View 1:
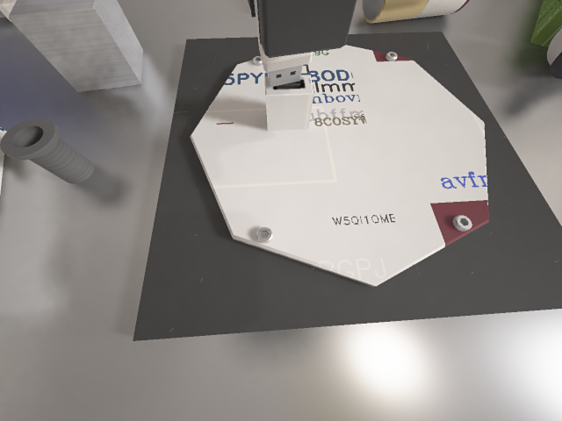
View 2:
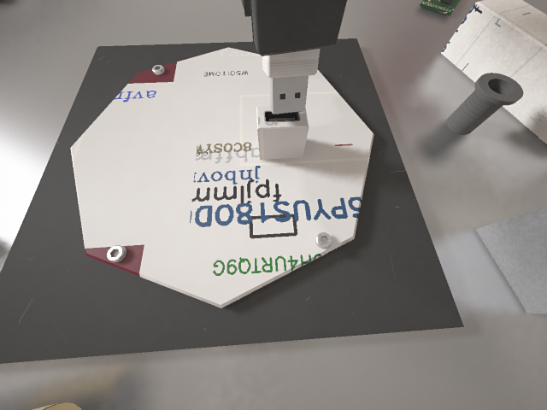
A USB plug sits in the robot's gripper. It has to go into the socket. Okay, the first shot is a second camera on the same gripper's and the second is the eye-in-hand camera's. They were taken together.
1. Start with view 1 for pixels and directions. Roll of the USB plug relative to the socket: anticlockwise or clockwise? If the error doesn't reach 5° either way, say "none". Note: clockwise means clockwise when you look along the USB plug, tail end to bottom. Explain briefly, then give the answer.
Across its bottom, its midline runs from (268, 82) to (299, 75)
Matched to the socket, that would run from (268, 79) to (299, 78)
So it's rolled about 9° anticlockwise
Final answer: Anticlockwise

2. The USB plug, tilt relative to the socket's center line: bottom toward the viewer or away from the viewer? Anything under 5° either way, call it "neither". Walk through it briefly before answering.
If it were straight, the USB plug would be seen about 55° from end-on
It's seen about 34° from end-on
Its tail end leans 55 - 34 = 21° toward the viewer, so its bottom points away from the viewer
Final answer: Away
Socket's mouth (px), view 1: (288, 84)
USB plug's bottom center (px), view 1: (284, 78)
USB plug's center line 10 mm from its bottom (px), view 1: (284, 59)
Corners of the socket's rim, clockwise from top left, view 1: (272, 80), (303, 79), (305, 88), (273, 89)
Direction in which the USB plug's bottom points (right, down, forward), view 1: [-0.02, 0.05, 1.00]
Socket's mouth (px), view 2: (282, 116)
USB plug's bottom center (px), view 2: (287, 110)
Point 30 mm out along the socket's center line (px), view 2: (287, 19)
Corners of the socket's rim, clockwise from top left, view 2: (264, 111), (298, 110), (299, 120), (265, 122)
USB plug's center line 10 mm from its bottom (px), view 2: (288, 79)
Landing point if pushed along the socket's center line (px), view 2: (287, 115)
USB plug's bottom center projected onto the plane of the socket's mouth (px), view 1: (283, 84)

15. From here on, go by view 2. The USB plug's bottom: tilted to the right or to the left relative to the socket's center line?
Right
